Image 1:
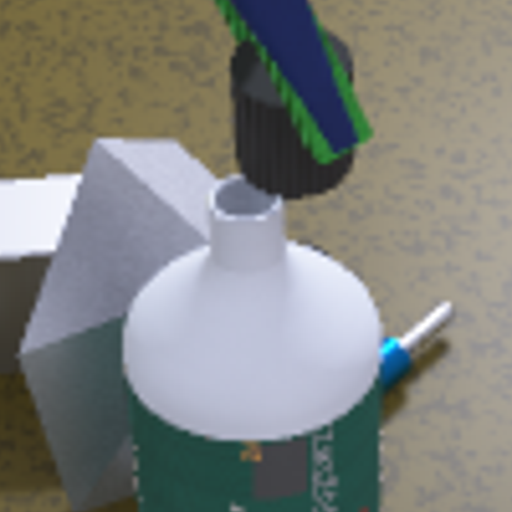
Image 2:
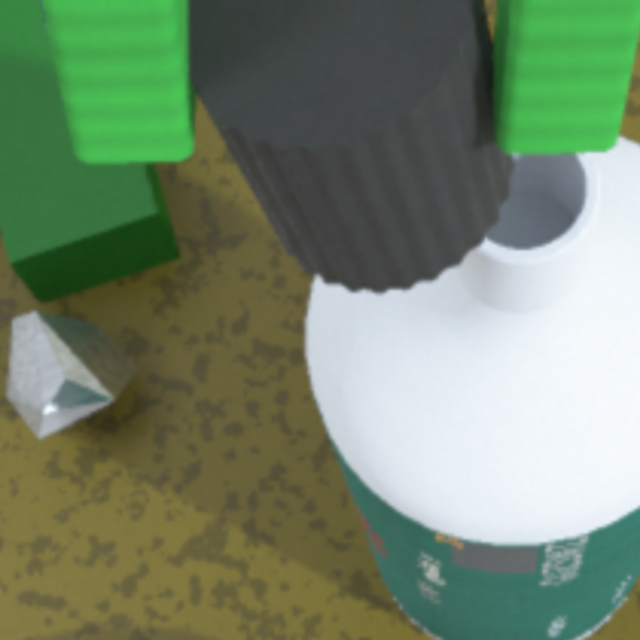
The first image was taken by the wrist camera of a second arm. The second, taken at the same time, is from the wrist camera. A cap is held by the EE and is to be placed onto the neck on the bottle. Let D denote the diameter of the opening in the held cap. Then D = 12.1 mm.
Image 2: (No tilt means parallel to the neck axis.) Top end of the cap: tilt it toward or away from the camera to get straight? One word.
toward

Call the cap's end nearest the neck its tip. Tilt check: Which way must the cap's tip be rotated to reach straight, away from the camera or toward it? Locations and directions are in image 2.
The tip must be rotated 3° away from the camera.

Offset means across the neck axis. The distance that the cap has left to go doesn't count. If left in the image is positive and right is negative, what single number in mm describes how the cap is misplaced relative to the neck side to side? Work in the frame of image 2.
+9.6 mm

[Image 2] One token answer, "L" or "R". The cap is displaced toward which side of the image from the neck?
L

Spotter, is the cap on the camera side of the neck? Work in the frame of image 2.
Yes

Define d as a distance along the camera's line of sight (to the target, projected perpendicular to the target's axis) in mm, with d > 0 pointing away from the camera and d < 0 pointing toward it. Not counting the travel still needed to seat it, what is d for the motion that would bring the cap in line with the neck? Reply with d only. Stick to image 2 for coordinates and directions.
4.5

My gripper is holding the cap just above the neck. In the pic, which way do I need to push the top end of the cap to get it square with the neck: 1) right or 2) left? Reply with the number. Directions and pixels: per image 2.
1

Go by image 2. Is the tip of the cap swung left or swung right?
It's swung right.
